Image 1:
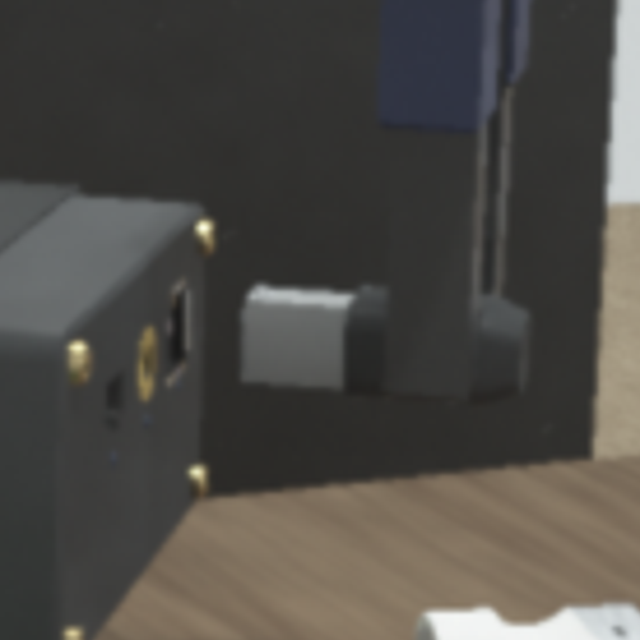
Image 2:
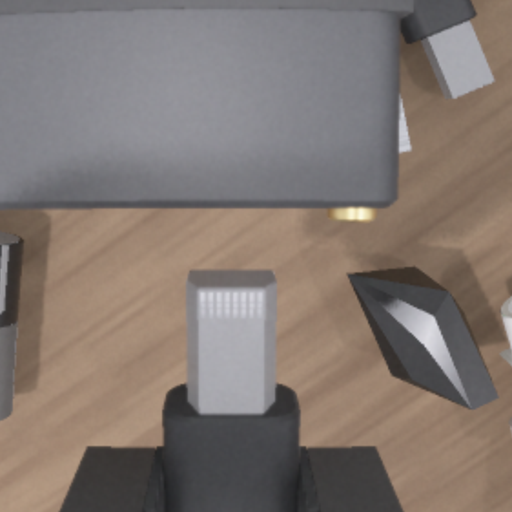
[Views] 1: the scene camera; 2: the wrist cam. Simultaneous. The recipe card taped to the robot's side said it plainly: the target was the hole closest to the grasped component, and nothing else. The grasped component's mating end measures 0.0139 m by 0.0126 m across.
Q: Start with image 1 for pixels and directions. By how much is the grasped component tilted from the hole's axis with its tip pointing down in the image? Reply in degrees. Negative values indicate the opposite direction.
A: 0

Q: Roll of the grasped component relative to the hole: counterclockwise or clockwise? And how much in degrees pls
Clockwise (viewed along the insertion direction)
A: 0°

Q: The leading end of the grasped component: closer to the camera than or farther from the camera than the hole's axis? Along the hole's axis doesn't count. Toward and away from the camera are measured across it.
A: farther
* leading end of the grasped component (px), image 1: (248, 332)
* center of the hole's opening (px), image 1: (178, 329)
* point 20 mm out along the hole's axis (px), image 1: (294, 338)
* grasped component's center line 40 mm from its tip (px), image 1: (482, 350)
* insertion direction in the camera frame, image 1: [-1.00, -0.07, 0.05]
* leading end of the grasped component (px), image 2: (231, 278)
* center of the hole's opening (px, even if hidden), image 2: (213, 195)
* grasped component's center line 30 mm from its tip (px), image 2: (231, 476)
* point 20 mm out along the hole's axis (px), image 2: (214, 336)
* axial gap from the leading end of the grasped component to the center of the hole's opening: 11.7 mm
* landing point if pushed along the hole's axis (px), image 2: (231, 195)
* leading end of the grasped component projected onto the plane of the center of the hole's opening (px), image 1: (181, 328)
